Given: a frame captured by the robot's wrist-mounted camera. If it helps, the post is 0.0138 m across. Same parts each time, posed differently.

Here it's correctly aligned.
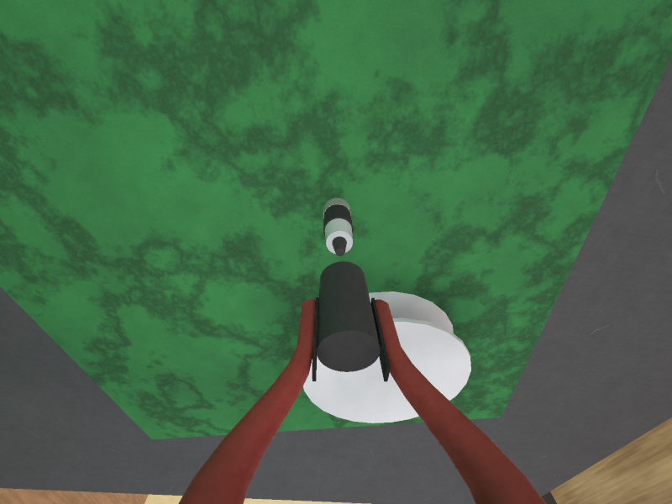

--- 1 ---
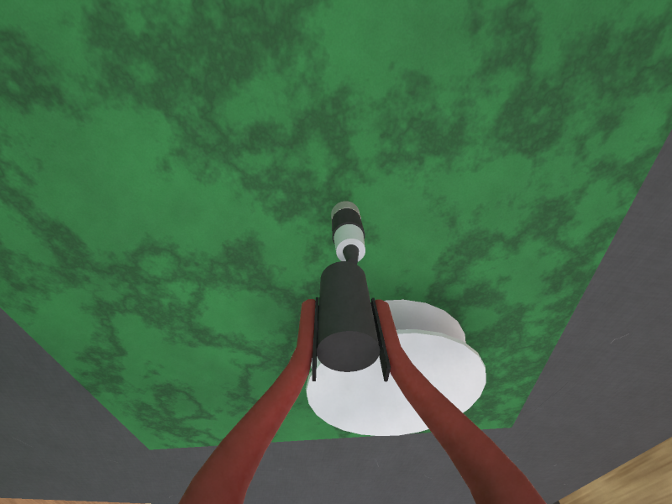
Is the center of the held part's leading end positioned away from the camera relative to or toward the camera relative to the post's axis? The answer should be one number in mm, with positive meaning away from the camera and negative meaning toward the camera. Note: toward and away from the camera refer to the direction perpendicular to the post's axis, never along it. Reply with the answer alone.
1

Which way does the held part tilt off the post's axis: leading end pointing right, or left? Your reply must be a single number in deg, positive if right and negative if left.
1

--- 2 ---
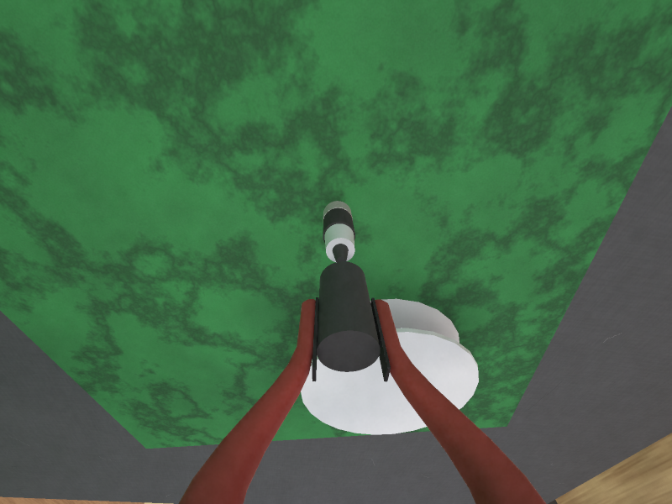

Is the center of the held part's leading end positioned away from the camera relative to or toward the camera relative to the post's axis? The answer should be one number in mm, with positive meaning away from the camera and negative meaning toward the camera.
2

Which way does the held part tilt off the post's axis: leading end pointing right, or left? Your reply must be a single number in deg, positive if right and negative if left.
0

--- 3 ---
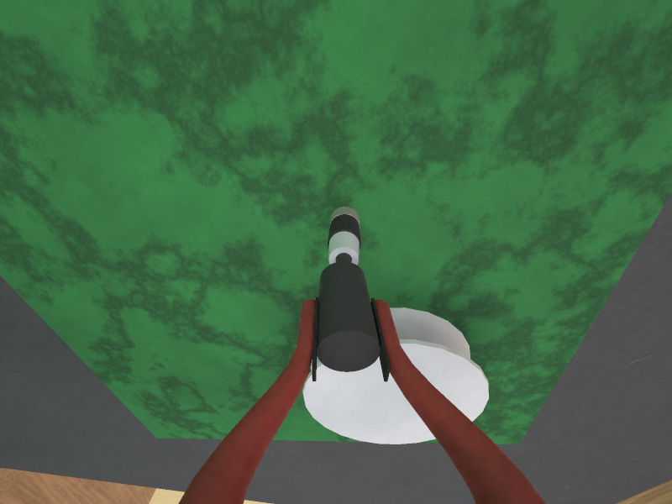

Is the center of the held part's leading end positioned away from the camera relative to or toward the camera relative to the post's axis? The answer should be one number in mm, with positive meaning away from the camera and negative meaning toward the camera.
0

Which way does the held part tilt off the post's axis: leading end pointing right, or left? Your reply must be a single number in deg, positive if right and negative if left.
-4

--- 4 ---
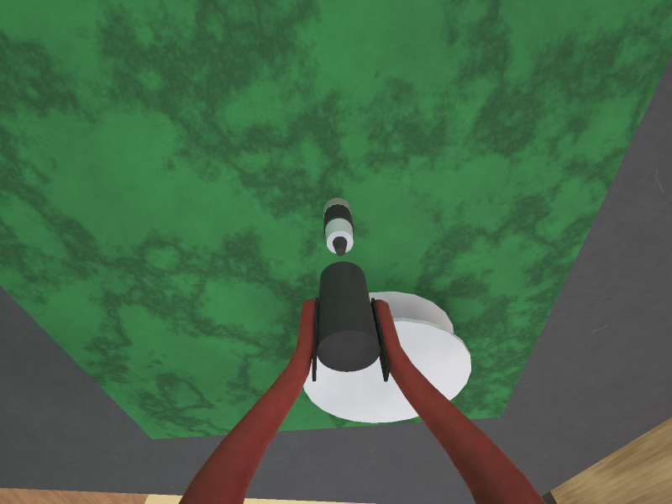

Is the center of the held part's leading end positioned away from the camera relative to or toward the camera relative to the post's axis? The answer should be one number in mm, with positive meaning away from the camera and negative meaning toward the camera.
0

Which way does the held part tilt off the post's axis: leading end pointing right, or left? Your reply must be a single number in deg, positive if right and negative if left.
0

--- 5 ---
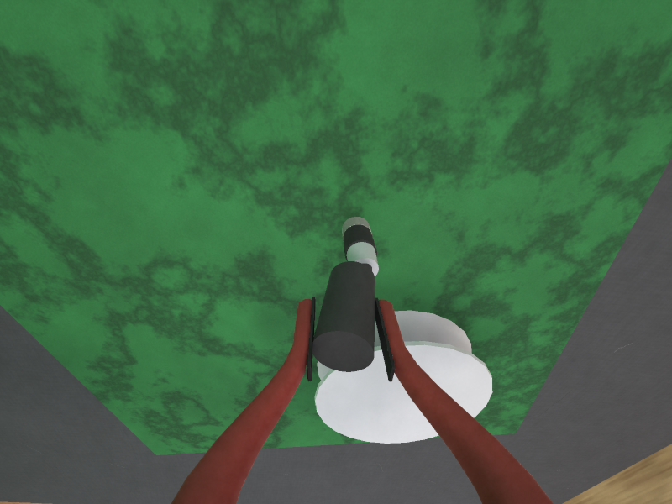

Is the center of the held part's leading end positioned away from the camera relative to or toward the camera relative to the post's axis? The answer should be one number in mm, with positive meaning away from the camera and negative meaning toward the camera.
-8

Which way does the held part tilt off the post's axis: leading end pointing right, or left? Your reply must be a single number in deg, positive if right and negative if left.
10
